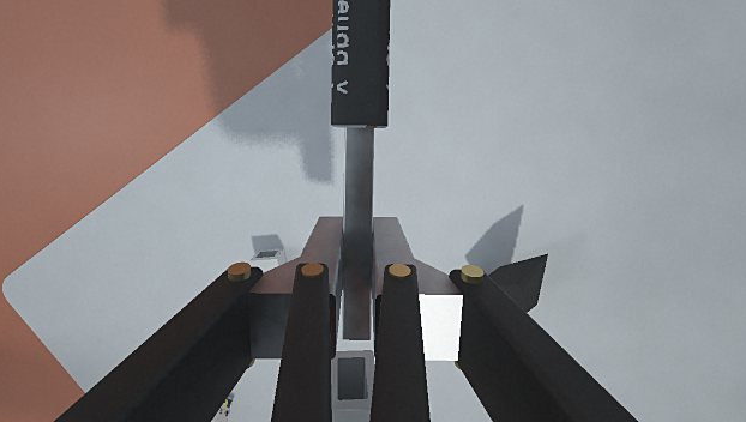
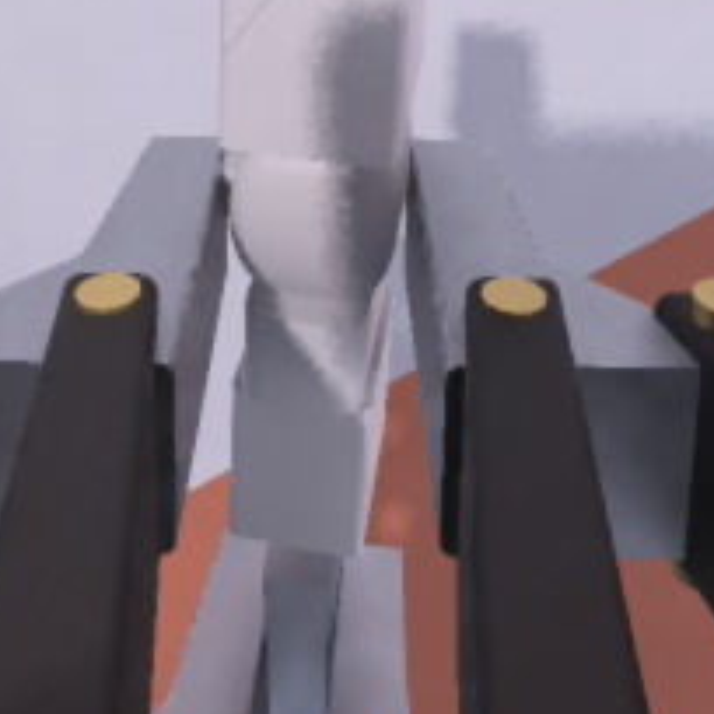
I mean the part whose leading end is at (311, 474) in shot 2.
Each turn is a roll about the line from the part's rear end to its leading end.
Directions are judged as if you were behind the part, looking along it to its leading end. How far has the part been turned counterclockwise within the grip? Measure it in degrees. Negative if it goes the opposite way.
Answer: -10

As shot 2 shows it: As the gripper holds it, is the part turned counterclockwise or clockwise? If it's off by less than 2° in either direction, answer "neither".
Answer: clockwise

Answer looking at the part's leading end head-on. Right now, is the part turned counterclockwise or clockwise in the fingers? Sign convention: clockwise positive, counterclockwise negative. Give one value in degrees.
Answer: -10

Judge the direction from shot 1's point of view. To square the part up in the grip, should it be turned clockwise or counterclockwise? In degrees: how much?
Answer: 10° clockwise
